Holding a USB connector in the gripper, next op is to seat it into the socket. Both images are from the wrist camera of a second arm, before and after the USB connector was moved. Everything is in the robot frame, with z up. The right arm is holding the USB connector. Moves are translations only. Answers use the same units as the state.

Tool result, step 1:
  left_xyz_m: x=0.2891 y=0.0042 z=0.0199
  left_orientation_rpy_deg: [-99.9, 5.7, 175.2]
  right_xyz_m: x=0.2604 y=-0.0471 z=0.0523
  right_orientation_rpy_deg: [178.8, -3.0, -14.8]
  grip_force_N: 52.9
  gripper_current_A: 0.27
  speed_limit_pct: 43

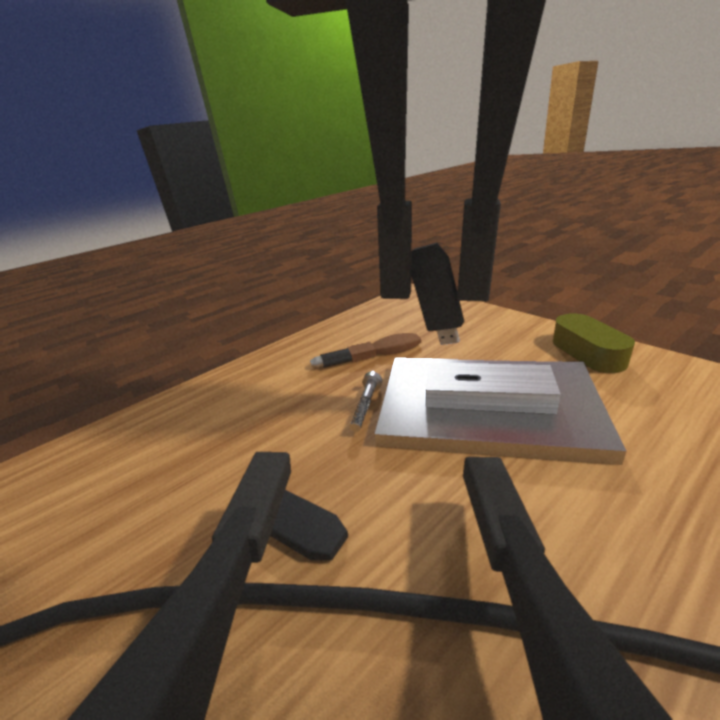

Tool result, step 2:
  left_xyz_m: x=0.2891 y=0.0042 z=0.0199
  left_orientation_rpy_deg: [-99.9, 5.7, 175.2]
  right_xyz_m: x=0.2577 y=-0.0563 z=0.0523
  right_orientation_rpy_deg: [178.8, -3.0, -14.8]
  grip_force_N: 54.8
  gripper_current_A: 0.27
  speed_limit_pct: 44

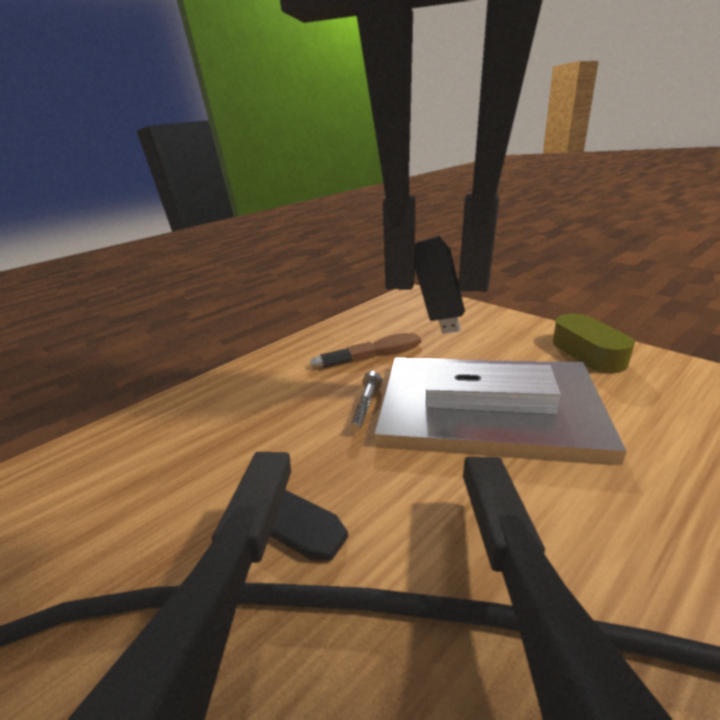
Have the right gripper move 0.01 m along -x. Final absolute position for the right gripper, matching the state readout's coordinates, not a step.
x=0.2477 y=-0.0563 z=0.0523
